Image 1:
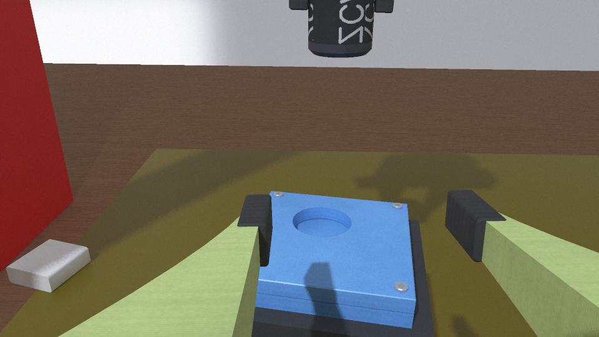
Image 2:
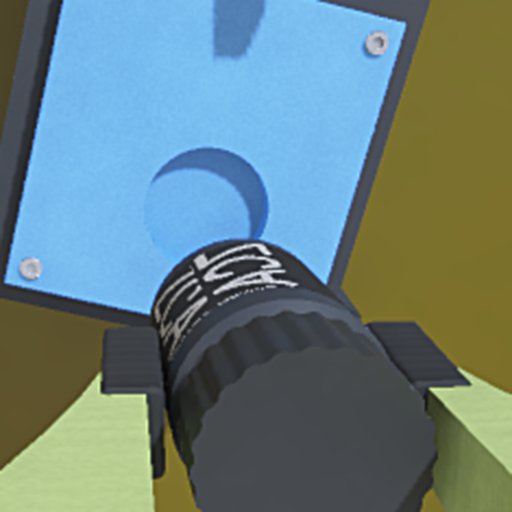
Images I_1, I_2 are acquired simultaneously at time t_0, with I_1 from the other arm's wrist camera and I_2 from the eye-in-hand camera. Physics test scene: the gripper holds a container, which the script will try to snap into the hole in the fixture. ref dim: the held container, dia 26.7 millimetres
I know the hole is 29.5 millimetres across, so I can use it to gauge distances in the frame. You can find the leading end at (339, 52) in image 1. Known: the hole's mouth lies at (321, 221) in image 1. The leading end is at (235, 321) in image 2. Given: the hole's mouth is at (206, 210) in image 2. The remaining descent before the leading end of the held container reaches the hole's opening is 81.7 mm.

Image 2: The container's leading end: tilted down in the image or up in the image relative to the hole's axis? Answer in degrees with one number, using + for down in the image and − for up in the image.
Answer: 1

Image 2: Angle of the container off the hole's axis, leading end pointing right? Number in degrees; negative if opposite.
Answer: -1

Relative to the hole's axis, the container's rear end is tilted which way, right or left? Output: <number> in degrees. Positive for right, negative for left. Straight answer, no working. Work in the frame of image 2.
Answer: 1

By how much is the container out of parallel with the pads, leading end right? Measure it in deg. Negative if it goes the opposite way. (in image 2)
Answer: -3

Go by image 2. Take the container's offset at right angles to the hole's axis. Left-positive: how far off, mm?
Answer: 5 mm

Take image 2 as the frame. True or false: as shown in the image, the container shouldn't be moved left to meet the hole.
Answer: True
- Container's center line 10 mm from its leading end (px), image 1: (340, 28)
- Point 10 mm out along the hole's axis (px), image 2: (211, 219)
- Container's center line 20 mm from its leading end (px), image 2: (261, 368)
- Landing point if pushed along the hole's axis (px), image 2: (186, 211)
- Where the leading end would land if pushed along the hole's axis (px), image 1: (331, 220)

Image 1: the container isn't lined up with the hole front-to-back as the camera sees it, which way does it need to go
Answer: forward, toward the camera

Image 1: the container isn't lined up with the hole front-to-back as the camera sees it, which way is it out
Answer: back, away from the camera

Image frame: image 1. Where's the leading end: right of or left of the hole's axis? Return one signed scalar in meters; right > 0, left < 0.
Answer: 0.005

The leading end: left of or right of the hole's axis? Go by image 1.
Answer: Right
